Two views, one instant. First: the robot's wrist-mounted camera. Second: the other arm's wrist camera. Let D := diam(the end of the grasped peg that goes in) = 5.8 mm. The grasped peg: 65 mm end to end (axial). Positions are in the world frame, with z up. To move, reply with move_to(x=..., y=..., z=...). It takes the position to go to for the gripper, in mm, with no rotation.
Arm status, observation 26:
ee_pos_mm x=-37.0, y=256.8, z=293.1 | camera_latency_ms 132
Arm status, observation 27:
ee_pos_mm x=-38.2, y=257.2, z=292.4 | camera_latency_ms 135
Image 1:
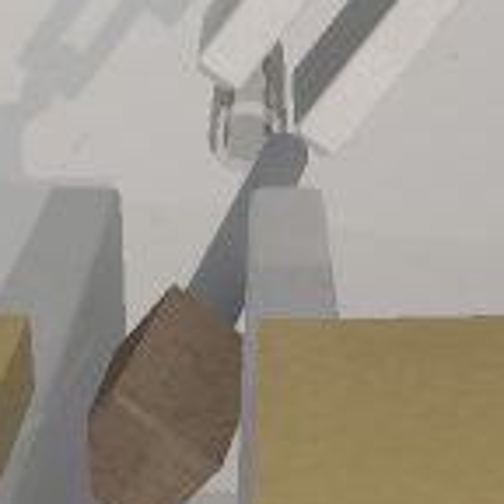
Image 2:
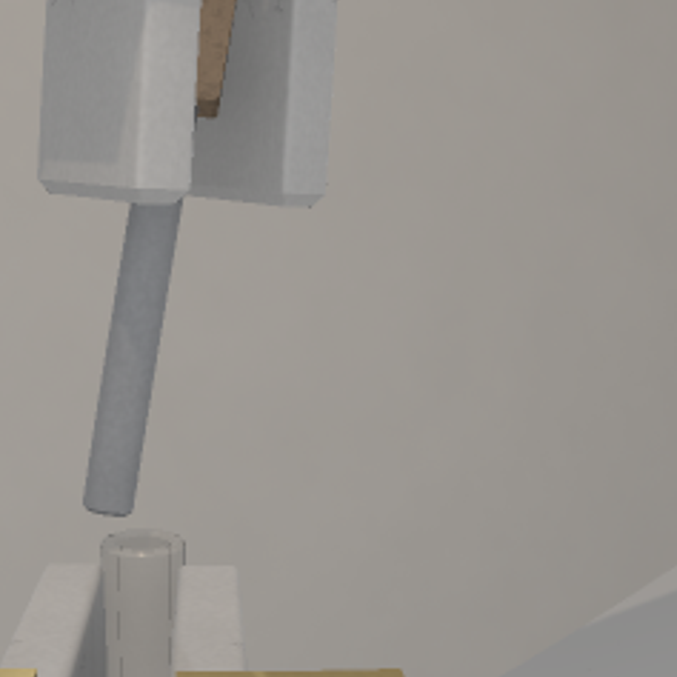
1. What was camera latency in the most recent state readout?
135 ms

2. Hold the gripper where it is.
move_to(x=-38.2, y=257.2, z=292.4)
